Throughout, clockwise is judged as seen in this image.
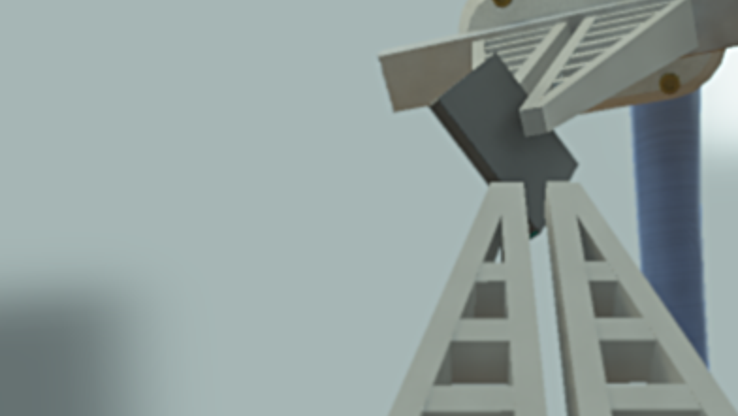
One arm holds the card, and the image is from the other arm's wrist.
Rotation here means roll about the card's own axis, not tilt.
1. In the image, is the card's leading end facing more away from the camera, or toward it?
Toward
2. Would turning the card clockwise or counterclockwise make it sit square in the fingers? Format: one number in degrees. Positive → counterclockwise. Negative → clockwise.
-24
